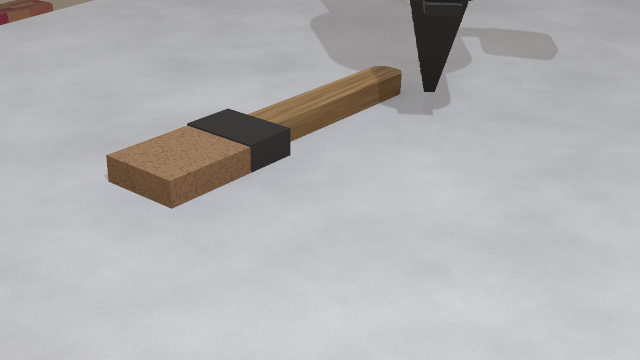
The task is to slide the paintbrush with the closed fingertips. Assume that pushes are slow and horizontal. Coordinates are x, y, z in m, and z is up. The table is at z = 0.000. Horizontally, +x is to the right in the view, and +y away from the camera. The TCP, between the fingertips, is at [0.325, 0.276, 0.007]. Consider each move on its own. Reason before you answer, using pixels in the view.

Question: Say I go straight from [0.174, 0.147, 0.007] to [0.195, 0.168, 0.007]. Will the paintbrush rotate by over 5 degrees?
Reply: Center of mass: [263, 130]
Path: [77, 191] to [142, 169]
The line of the push goes through the center of mass.
That leaves almost no lever to turn it.
Answer: No

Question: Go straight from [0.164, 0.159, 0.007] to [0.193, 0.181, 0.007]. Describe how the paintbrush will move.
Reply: Center of mass: [263, 130]
Path: [60, 176] to [143, 156]
Looking along the push, its line passes 0.002 m left of the center of mass.
That leaves almost no lever to turn it.
Answer: It slides along with almost no turn.

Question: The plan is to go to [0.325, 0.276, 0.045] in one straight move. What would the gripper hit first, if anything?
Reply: Path of the gripper's tip: [428, 88] to [433, 17]
Height above the table: 0.007 m to 0.045 m
Nothing is in the way.
Answer: Nothing

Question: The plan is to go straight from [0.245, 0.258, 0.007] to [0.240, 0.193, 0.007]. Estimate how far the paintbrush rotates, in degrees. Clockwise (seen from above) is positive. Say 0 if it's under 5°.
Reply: Center of mass: [263, 130]
Path: [275, 98] to [255, 147]
The line of the push goes through the center of mass.
That leaves almost no lever to turn it.
Answer: 0
